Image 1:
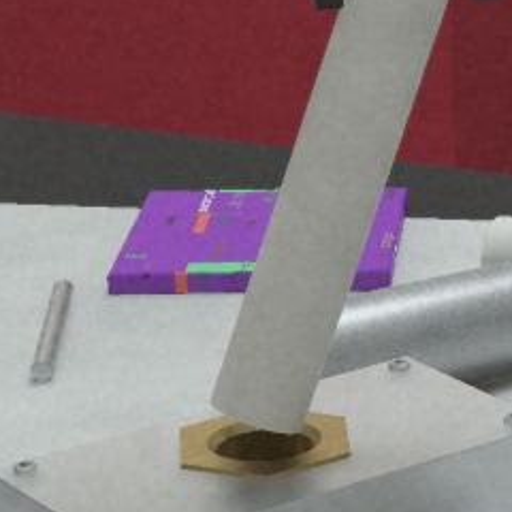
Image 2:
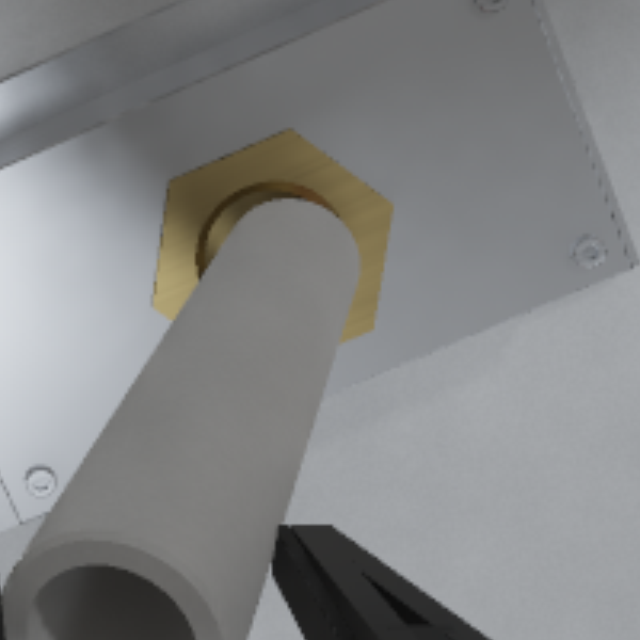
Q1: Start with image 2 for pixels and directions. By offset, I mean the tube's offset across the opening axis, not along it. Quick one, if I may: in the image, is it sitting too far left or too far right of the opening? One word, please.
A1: right

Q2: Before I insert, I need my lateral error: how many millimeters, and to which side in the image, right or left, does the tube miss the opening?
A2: 1.3 mm, right

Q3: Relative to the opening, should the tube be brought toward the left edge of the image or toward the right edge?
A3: It should be brought toward the left edge.

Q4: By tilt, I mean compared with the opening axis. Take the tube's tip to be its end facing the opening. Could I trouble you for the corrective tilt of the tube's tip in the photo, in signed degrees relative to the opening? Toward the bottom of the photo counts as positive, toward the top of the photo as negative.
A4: +3°

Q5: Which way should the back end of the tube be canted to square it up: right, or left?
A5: It should be canted right.
